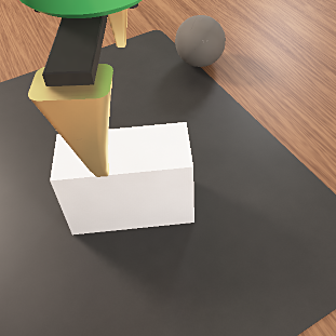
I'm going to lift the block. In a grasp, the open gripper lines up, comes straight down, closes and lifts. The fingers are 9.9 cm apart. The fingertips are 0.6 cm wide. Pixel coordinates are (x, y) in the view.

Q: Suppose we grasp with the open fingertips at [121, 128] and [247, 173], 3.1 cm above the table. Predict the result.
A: It slips out as the fingers close.
